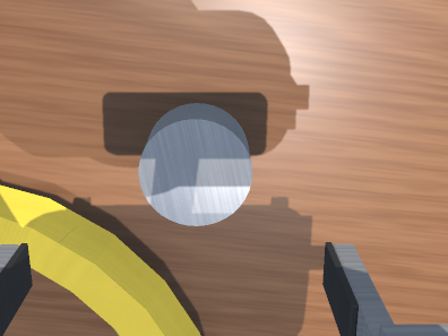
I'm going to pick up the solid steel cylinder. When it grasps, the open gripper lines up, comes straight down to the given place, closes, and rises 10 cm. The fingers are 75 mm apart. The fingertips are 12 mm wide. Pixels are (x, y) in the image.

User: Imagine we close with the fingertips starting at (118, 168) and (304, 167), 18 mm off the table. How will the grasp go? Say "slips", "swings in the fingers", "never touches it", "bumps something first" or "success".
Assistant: success
